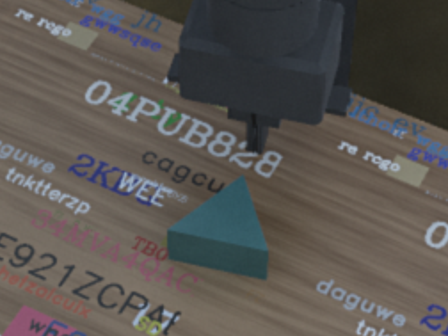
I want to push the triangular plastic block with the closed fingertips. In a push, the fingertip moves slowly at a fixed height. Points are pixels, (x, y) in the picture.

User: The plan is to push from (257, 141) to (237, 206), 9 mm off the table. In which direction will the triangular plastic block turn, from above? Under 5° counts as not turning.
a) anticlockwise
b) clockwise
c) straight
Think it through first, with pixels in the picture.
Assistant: In the picture, it goes mostly down.
The center of mass is at (226, 232). Projected to the push's height, it's at (225, 239).
The push's line passes through the center of mass.
Pushing down, through the center of mass, slides it with almost no turn.
Answer: c
